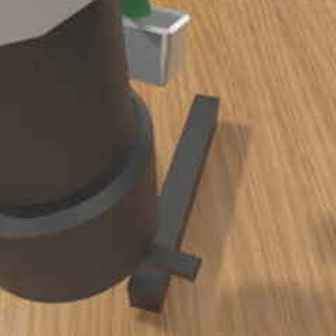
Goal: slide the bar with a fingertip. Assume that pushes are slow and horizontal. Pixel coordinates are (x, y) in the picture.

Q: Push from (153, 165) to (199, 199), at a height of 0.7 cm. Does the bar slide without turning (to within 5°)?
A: No
